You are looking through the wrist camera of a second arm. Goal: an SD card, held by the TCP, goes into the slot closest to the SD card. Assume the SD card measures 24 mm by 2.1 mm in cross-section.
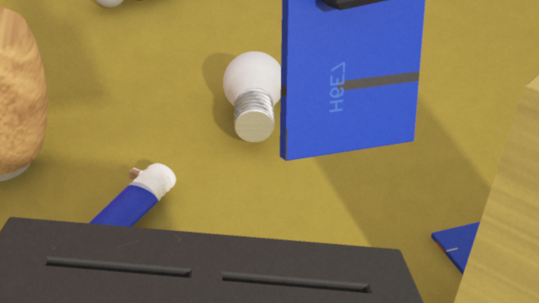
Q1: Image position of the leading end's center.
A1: [348, 149]

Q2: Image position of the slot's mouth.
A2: [295, 282]

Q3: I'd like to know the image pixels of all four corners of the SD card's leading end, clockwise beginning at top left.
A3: [279, 157], [406, 138], [413, 141], [285, 161]

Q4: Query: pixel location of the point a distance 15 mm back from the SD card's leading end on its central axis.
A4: [352, 59]

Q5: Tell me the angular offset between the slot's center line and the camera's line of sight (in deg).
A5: 63

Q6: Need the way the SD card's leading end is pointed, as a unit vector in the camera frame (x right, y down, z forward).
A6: [0.03, 0.93, 0.37]

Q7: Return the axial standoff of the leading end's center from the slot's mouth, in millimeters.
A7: 22

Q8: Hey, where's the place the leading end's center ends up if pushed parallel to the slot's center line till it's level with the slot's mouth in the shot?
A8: [330, 269]

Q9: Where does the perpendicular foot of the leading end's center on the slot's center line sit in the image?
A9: [311, 157]

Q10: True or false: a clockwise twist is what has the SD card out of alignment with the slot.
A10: False

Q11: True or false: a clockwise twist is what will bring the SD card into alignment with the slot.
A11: True

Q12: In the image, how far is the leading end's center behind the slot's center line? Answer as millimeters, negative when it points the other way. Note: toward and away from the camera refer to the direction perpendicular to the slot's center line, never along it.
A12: 7

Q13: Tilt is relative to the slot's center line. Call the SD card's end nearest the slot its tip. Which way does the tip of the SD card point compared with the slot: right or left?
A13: Right

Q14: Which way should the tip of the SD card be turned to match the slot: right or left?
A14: Left

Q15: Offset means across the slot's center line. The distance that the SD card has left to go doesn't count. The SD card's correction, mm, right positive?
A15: -6 mm

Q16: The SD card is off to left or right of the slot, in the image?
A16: Right

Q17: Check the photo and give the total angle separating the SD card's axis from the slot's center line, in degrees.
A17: 5
